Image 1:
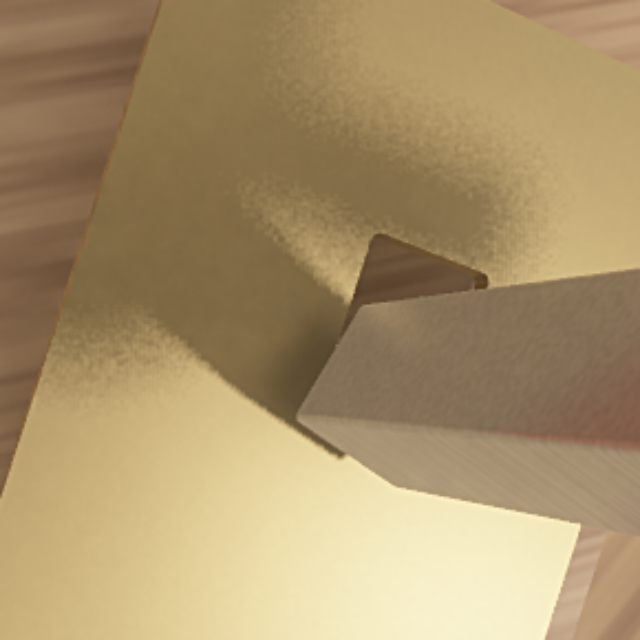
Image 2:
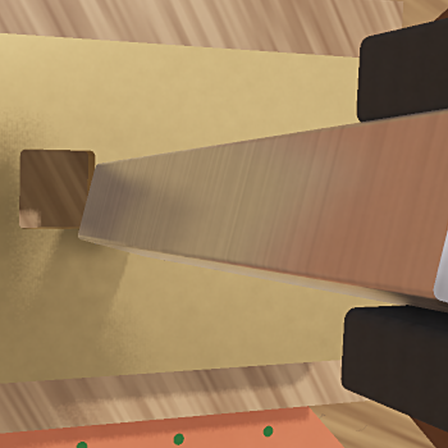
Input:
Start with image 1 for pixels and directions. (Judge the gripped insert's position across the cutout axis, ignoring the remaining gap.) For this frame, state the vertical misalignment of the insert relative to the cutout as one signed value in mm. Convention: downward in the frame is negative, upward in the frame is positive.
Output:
-8 mm

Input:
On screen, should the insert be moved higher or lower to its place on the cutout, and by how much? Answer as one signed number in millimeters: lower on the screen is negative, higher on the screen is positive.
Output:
+8 mm

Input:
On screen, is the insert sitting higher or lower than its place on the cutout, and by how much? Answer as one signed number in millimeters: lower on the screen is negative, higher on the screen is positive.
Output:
-8 mm

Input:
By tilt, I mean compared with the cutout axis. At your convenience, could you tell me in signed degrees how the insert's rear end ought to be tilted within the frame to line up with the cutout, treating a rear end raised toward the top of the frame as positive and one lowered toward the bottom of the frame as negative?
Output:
-2°

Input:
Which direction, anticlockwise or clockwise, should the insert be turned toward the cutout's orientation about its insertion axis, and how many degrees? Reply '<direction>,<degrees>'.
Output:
anticlockwise,15

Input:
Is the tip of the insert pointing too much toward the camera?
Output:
Yes

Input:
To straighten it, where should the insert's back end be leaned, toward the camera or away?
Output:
It should be leaned toward the camera.

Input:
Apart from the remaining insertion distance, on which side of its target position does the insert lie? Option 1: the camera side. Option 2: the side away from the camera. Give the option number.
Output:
1

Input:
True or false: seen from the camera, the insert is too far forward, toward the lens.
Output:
True

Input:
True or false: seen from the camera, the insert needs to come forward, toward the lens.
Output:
False
